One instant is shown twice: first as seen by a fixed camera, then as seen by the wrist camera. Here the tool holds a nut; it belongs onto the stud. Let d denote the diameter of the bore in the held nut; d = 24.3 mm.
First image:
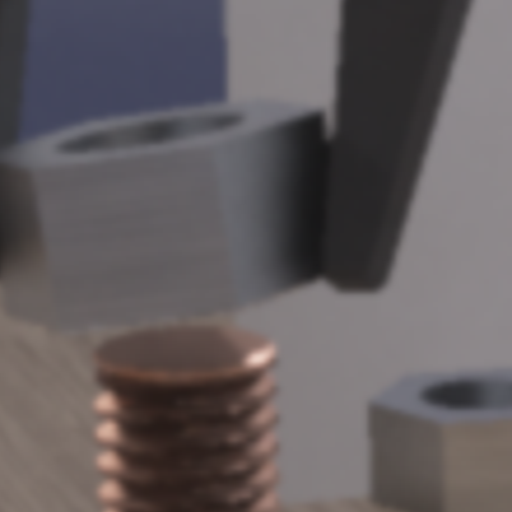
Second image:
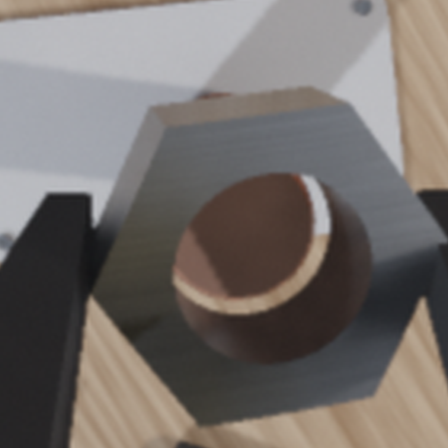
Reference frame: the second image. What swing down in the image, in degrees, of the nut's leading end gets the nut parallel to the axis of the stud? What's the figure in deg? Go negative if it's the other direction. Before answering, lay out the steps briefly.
Leading end at (243, 231)
20 mm back along its center line: (274, 270)
If it were straight, that would be at (251, 267)
The difference has a component of 3.9 px down in the image
At about 7.94 px/mm, that's 3.9 / 7.94 = 0.5 mm
Its tail end leans asin(0.5 / 20) = 1° that way, so its leading end points up in the image
Answer: 1
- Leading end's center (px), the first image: (175, 293)
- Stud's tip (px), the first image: (184, 346)
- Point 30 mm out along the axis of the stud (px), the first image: (176, 109)
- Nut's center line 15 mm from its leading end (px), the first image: (156, 175)
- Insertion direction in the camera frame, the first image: [0.03, 0.94, 0.33]
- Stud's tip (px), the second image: (237, 226)
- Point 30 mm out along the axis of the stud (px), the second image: (247, 280)
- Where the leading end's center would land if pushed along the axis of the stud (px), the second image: (241, 220)
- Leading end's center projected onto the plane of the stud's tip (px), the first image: (177, 347)
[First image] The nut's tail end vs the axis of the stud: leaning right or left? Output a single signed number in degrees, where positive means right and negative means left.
-7
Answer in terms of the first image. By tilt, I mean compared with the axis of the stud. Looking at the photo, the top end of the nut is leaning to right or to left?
left
